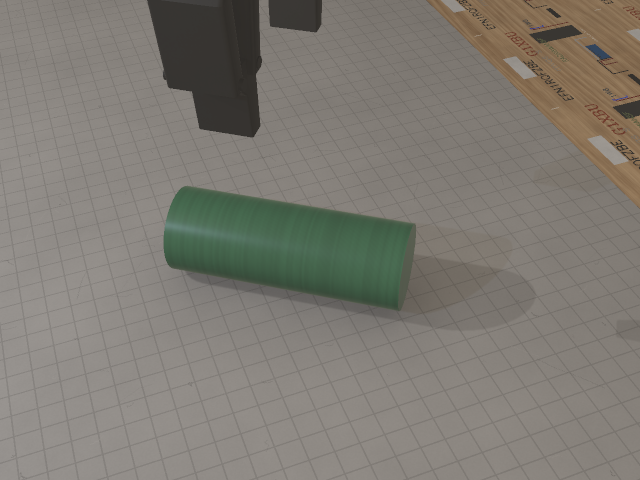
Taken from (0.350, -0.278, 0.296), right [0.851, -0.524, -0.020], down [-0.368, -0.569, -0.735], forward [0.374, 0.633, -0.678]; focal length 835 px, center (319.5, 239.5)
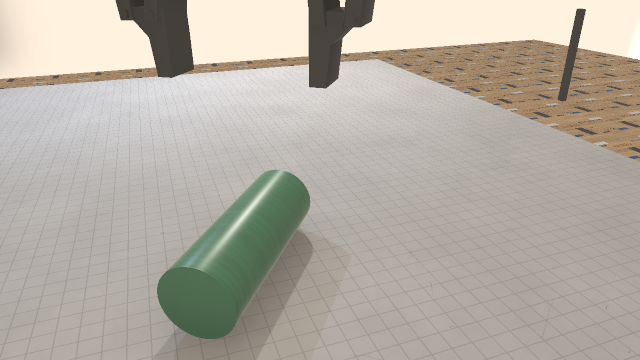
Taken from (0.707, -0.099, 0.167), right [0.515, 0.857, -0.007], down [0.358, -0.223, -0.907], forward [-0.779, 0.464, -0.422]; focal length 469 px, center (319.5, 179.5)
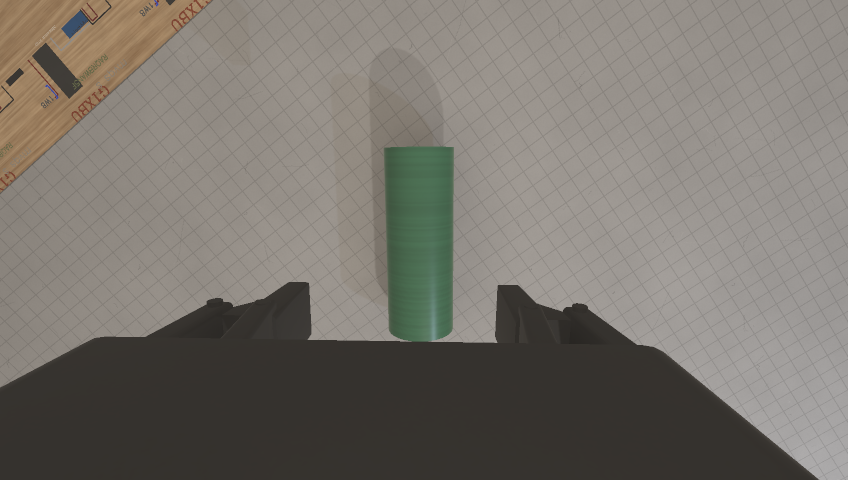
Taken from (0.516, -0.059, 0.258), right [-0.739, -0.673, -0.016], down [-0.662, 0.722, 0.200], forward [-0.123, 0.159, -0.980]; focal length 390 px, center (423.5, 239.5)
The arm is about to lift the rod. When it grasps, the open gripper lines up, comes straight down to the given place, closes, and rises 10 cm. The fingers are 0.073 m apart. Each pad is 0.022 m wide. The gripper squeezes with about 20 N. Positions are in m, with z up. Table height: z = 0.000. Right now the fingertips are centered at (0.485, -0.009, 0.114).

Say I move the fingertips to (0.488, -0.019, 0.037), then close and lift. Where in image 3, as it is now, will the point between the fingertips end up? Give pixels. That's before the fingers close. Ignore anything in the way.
(419, 245)

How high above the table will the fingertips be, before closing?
0.037 m

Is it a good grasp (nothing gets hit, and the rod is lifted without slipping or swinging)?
No.
